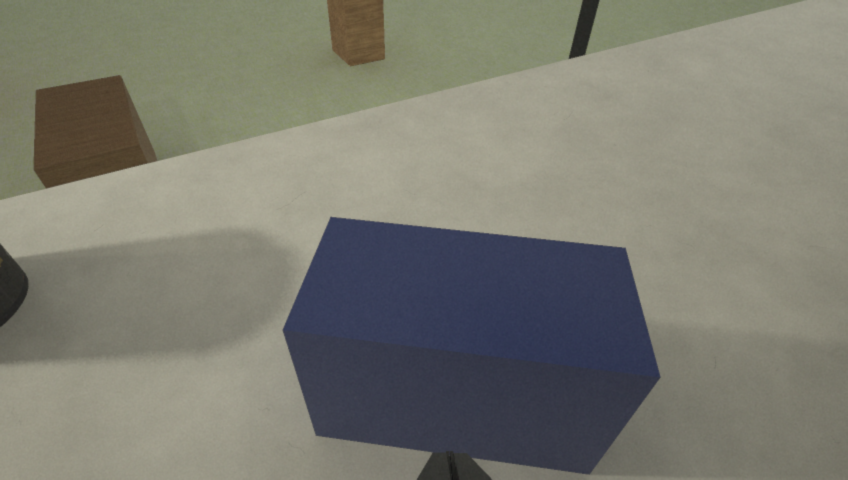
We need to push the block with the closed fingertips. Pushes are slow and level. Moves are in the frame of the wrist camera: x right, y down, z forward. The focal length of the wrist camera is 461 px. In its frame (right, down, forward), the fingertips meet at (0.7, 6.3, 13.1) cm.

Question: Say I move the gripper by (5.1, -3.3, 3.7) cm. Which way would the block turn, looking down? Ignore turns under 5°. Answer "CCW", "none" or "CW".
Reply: CCW

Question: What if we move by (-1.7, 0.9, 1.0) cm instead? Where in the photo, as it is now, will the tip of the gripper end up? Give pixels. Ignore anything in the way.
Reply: (391, 475)
